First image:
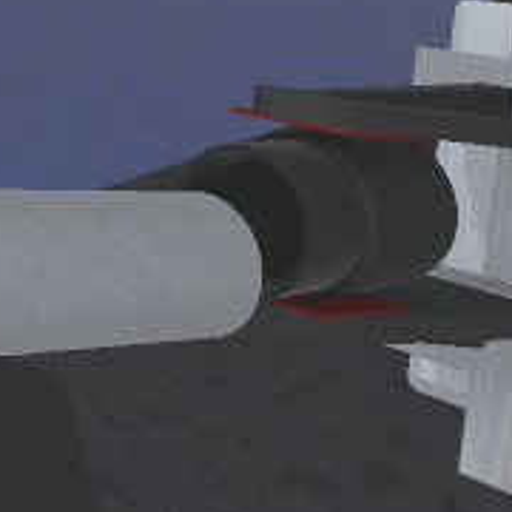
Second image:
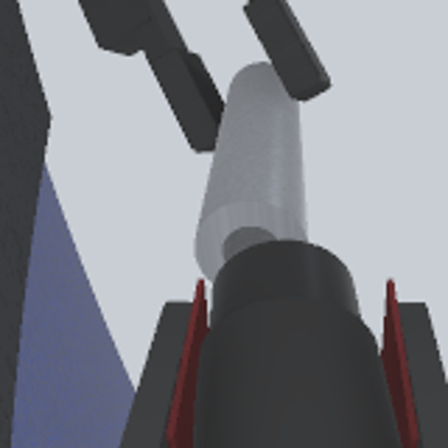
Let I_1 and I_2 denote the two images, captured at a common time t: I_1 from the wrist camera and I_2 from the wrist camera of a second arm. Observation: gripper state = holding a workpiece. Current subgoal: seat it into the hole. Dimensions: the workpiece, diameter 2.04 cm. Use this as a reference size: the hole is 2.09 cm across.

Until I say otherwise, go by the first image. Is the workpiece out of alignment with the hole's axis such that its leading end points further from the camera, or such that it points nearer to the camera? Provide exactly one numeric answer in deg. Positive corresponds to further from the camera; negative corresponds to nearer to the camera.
-4

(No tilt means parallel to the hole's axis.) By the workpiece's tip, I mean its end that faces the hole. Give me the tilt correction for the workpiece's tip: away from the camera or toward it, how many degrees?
Away from the camera, 4°

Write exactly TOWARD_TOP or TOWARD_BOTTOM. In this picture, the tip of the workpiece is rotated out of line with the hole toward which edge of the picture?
TOWARD_BOTTOM

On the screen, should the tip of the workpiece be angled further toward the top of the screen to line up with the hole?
Yes

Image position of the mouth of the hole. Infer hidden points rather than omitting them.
(240, 221)

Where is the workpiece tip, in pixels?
(200, 263)

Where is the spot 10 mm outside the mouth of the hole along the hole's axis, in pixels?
(202, 226)

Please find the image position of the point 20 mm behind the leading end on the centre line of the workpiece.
(105, 266)

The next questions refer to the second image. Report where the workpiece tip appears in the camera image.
(251, 251)

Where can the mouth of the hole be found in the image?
(283, 296)

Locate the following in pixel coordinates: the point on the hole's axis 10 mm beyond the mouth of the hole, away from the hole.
(280, 260)

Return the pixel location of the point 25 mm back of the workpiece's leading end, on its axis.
(256, 189)

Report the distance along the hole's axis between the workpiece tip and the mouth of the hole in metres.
0.0115 m

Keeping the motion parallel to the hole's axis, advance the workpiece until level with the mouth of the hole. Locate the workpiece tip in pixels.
(252, 292)

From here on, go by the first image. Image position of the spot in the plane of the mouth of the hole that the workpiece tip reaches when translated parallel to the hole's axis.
(244, 256)
